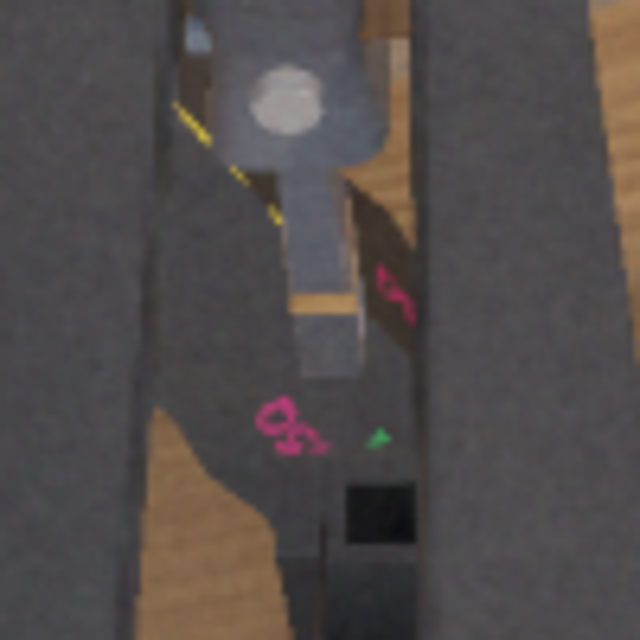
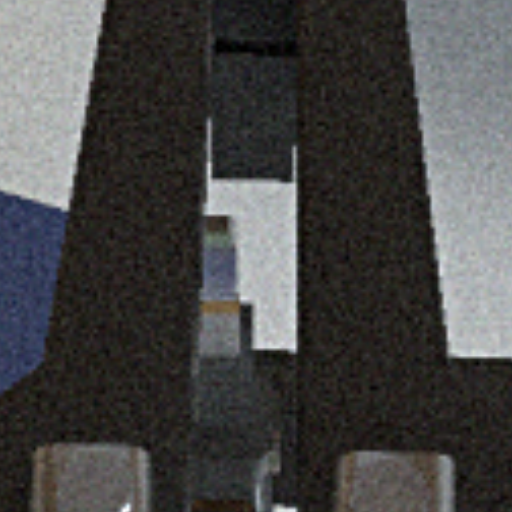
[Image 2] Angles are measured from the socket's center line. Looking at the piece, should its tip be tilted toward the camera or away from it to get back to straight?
away
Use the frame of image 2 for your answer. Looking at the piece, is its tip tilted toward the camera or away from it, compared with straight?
toward
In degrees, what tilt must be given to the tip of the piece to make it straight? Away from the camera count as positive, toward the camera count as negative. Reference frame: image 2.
+6°
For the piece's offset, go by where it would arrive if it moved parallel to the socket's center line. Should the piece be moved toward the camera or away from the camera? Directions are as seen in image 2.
toward the camera
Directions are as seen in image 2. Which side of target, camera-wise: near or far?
Far.
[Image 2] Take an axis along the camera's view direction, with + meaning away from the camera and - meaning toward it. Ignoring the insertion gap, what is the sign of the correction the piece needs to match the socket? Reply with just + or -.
-
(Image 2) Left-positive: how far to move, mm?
-3.1 mm
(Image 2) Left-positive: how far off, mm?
3.1 mm
